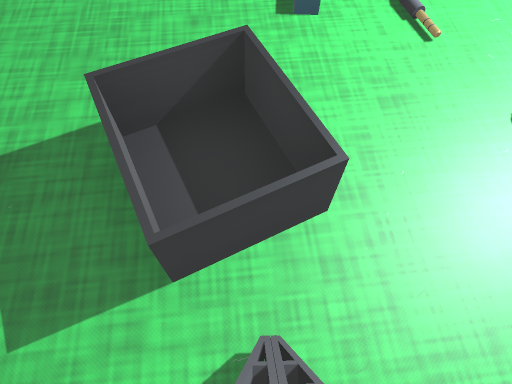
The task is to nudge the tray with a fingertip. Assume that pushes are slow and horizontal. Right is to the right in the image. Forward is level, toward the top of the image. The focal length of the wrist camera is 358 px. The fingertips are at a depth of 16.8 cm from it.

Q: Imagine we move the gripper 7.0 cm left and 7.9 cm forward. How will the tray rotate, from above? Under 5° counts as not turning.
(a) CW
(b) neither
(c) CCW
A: a
